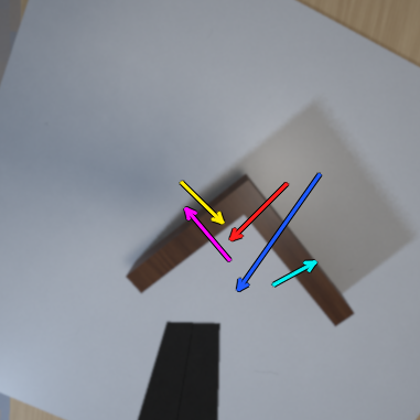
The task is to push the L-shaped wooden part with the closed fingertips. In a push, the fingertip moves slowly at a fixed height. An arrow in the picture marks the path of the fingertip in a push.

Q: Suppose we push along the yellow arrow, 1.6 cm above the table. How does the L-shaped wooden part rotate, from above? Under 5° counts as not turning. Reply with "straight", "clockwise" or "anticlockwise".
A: straight
